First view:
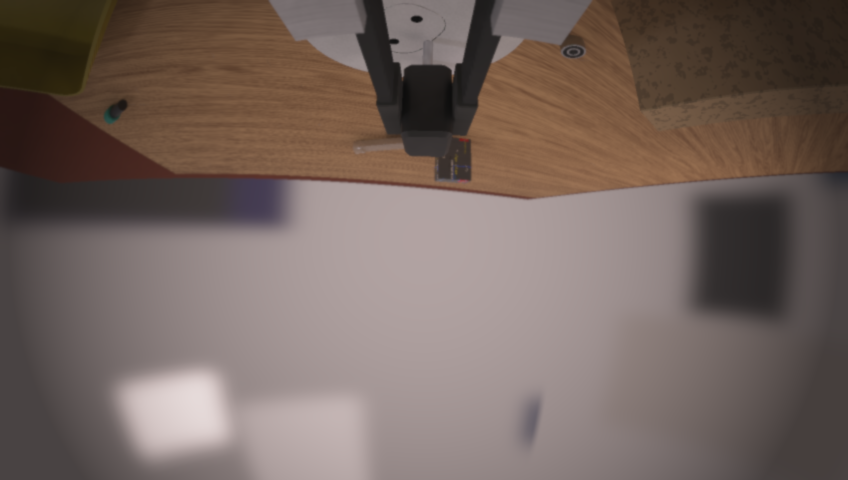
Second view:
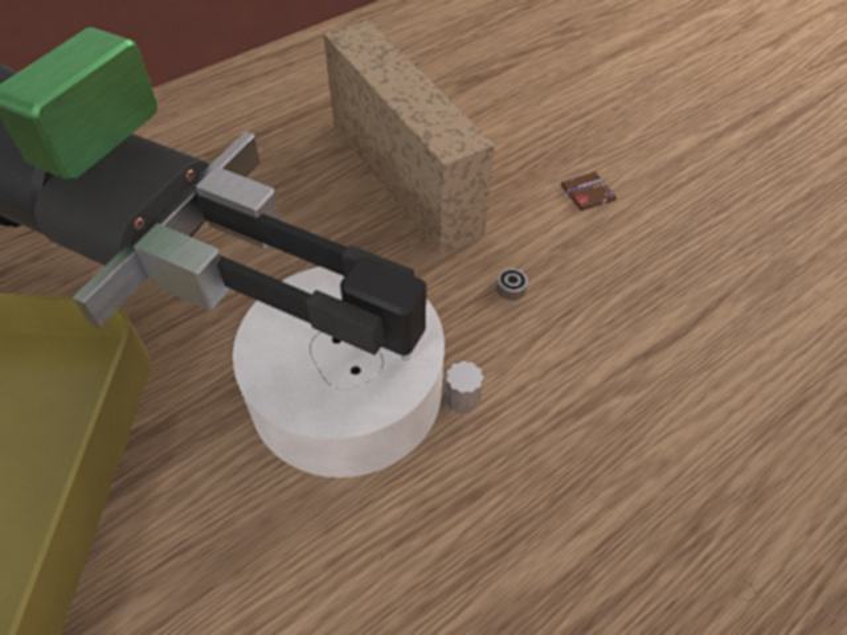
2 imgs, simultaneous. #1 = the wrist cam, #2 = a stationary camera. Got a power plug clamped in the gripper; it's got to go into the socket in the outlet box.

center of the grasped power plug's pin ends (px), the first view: [427, 53]
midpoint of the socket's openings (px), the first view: [404, 30]
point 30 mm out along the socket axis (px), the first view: [401, 90]
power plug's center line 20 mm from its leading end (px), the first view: [427, 90]
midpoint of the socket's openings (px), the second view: [346, 354]
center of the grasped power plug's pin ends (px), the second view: [387, 349]
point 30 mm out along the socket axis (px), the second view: [340, 314]
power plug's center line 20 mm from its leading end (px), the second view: [385, 323]
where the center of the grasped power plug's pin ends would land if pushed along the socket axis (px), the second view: [387, 351]
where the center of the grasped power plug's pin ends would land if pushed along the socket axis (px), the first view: [428, 50]
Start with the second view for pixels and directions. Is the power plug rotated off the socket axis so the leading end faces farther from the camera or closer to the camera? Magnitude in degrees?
0°
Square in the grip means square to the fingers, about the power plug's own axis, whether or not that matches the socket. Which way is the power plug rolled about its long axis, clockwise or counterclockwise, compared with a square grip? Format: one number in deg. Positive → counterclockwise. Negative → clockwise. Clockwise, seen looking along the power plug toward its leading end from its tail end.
0
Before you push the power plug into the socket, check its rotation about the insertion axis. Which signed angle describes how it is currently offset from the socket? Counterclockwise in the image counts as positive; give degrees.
+33°
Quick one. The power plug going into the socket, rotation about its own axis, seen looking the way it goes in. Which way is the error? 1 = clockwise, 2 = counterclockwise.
2
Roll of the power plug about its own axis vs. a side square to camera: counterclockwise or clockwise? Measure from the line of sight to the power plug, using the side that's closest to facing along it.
clockwise
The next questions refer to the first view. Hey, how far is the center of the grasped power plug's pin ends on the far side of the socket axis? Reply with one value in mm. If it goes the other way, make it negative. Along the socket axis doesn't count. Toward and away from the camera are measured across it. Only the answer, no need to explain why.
+15.1
